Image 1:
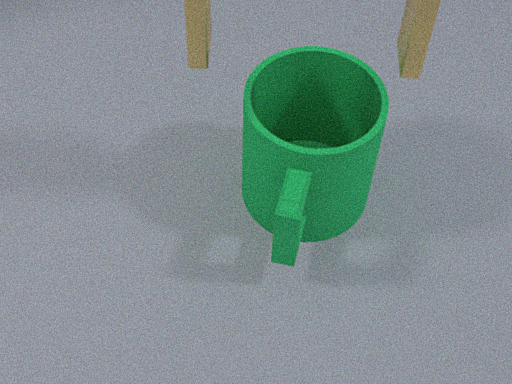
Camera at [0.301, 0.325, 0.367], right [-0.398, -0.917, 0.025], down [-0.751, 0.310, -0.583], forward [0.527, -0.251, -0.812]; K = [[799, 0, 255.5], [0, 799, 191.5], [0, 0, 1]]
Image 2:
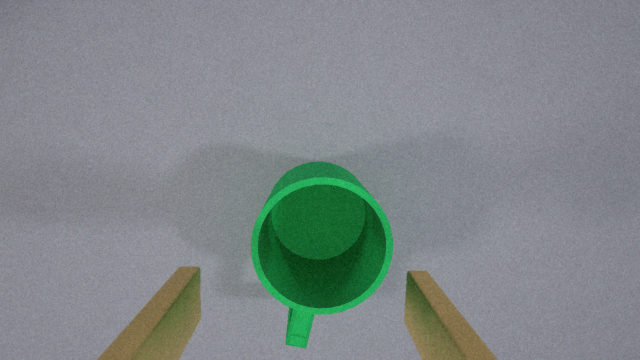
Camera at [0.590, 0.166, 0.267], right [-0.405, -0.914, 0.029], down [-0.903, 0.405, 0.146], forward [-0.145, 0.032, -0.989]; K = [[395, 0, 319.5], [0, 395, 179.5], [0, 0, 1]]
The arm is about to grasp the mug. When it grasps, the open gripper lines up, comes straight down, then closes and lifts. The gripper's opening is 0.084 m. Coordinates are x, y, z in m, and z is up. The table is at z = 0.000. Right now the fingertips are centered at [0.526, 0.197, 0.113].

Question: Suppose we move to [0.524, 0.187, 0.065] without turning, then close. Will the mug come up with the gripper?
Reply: Yes

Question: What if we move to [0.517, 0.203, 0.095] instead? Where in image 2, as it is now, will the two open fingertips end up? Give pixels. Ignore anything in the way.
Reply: [207, 298] and [389, 300]
